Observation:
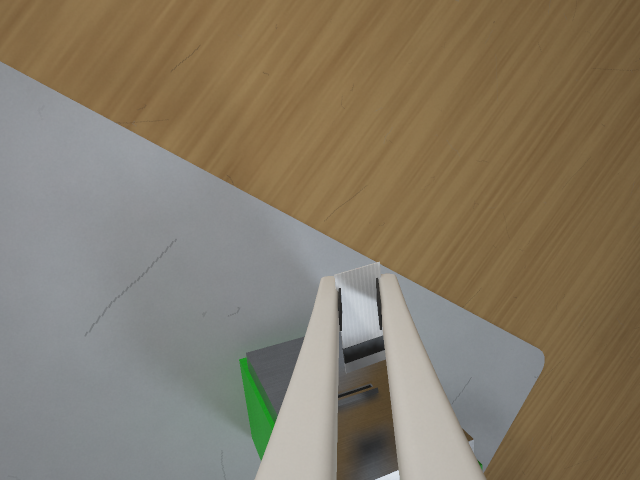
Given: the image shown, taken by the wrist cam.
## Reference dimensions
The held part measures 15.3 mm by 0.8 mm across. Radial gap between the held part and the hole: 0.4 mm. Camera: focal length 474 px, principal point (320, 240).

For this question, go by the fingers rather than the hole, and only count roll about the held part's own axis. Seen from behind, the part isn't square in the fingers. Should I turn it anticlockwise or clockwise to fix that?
clockwise
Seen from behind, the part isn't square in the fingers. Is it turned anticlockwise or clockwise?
anticlockwise
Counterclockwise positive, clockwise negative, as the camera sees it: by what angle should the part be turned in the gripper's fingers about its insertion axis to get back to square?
-24°
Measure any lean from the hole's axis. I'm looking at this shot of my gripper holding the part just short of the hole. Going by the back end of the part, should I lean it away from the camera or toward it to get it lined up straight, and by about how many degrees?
Away from the camera, 7°
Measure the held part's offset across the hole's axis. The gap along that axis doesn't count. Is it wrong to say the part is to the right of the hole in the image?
No
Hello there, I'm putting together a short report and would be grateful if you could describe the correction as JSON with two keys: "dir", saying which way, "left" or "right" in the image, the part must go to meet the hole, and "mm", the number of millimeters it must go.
{"dir": "left", "mm": 6.1}
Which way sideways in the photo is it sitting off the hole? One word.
right
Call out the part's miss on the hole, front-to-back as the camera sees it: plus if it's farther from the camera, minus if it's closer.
-1.7 mm
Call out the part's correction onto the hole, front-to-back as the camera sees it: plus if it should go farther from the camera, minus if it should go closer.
+1.7 mm
